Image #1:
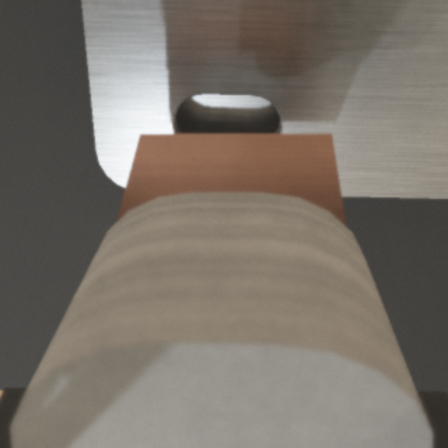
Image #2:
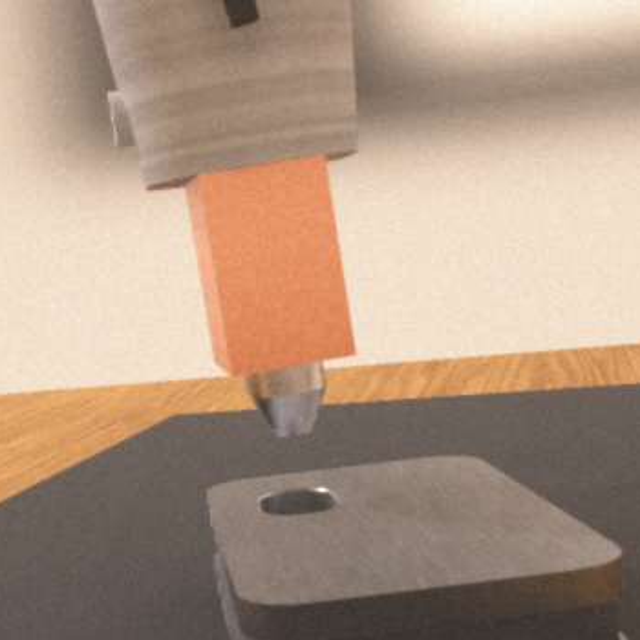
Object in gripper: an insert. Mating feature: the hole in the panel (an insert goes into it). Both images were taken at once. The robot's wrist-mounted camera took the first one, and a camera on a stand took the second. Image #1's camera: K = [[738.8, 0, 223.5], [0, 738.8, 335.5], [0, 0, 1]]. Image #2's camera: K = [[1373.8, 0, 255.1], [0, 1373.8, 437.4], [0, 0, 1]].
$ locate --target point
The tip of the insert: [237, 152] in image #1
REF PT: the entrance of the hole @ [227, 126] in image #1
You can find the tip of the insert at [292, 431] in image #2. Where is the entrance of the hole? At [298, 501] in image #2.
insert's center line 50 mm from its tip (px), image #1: [230, 299]
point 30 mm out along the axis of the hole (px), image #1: [224, 187]
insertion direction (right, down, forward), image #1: [0.02, -0.62, 0.79]
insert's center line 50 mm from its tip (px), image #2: [249, 168]
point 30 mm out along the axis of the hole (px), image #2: [282, 347]
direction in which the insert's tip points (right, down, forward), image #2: [0.16, 0.98, 0.14]
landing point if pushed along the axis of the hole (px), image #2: [300, 503]
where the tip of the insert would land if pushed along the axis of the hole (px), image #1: [238, 126]
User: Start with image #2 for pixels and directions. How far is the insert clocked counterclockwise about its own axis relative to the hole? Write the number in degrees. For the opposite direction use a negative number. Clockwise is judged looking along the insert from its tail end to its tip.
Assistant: 1.7
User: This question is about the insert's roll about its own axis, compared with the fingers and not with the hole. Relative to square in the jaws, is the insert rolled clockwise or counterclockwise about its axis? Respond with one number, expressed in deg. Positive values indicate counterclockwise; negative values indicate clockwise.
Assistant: 0.0
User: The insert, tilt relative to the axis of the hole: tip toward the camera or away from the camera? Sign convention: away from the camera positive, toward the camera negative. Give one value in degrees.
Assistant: -0.5
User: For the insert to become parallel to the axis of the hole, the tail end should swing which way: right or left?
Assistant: right
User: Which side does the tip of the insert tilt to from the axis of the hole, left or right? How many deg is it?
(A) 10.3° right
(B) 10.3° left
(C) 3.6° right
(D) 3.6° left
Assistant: C
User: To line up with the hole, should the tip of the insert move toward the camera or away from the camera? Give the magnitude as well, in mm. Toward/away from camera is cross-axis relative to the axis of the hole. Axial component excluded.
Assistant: away, 2.4 mm
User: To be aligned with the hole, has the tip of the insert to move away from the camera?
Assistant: yes
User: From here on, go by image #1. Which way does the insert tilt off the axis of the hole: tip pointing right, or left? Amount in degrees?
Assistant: right, 0.8°
